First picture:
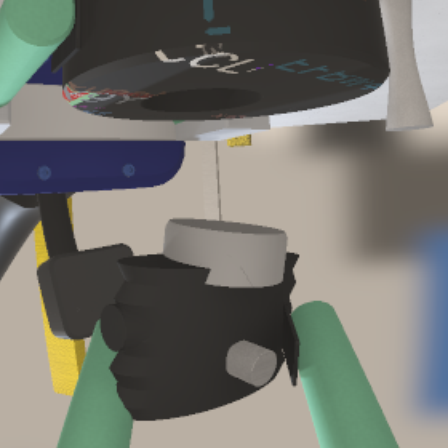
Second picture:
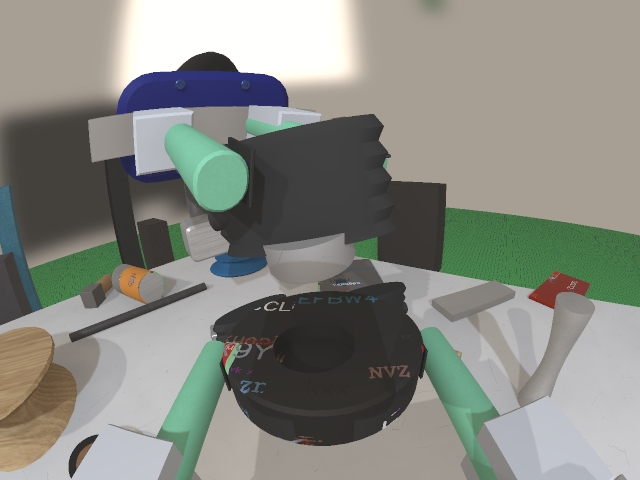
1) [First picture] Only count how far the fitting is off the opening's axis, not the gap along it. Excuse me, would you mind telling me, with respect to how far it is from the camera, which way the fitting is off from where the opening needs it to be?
Too near the camera
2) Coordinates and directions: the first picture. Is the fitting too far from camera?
No
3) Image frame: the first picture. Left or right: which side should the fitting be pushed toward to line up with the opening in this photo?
left
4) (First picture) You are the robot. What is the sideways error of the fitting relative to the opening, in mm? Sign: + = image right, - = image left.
+3.8 mm
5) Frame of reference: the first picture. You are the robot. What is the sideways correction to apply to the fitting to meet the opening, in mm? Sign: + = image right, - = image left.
-3.8 mm
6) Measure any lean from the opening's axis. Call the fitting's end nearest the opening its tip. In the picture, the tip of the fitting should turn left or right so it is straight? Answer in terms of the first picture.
left
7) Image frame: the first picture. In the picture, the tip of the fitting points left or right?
right
